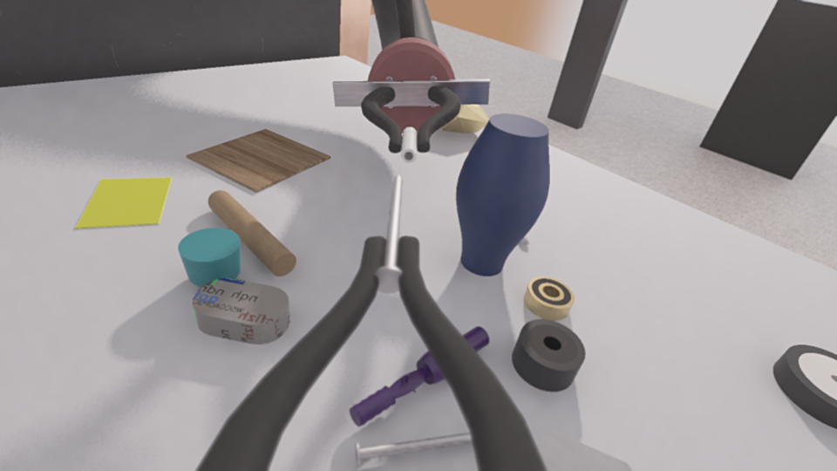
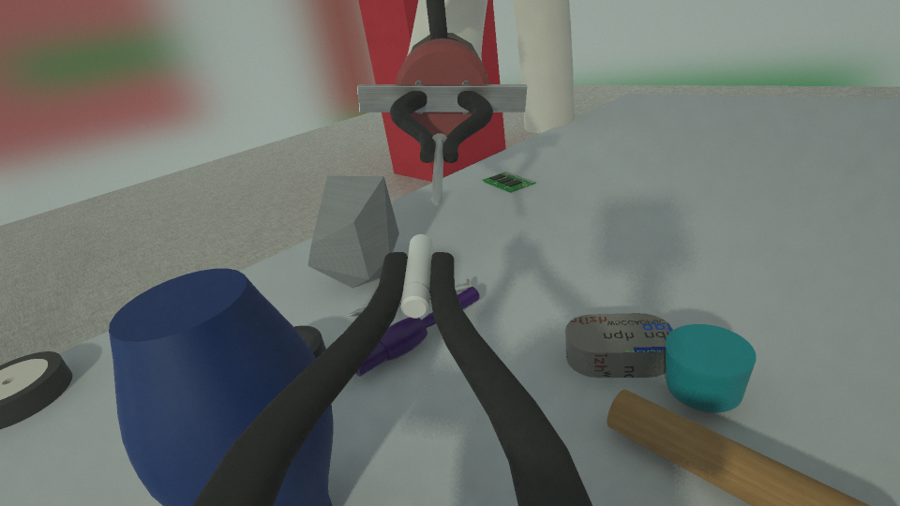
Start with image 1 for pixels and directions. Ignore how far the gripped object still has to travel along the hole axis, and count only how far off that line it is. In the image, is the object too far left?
Yes

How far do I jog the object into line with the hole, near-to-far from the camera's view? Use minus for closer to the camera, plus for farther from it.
+1 mm
